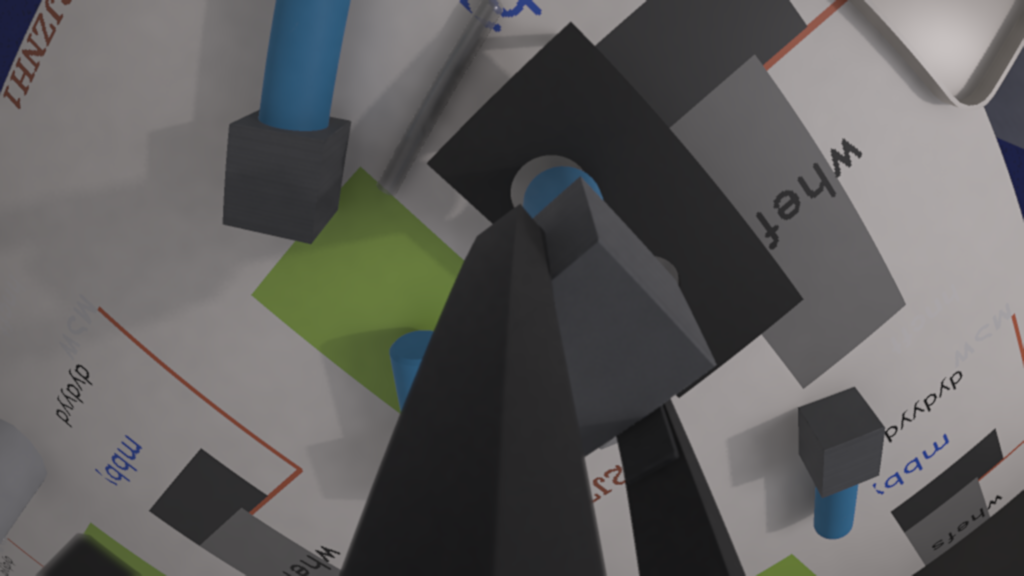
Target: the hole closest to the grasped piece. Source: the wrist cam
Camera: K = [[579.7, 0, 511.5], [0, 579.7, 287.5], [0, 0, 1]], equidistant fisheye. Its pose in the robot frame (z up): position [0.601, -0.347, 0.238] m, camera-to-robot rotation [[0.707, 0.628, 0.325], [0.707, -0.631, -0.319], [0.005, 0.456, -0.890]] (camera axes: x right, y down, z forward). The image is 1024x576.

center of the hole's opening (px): (550, 194)
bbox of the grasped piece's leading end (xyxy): [529, 170, 595, 233]
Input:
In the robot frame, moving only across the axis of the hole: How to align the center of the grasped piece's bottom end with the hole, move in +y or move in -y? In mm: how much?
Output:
1.5 mm -y
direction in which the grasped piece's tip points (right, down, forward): [0.03, -0.45, 0.89]
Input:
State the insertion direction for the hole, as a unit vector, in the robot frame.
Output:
[0.00, 0.00, -1.00]
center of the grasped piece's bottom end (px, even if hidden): (562, 202)
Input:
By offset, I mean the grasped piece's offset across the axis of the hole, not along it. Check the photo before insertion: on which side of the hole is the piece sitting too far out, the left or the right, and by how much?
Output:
The right, 3.4 mm
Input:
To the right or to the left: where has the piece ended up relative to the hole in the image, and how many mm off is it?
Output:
To the right, 3.4 mm
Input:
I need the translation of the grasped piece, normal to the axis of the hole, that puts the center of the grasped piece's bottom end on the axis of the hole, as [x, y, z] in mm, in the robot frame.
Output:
[-4.0, -1.5, 0.0]
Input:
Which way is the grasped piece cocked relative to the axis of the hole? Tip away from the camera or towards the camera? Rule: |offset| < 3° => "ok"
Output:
ok
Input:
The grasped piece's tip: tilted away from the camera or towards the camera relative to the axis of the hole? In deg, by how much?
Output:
1° away
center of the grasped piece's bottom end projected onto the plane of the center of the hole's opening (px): (561, 198)
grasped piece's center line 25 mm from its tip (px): (566, 226)
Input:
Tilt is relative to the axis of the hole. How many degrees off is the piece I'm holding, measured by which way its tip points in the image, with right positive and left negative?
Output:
2°
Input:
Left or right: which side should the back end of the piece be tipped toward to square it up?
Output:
Right
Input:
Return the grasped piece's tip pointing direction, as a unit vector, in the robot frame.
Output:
[0.03, 0.02, -1.00]
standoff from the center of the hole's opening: 4.5 mm
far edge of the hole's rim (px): (559, 230)
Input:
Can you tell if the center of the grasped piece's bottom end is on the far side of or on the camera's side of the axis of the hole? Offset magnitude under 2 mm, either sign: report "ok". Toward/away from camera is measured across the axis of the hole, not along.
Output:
far side
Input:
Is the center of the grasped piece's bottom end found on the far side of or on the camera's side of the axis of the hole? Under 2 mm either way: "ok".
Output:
far side
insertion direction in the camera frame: [0.00, -0.46, 0.89]
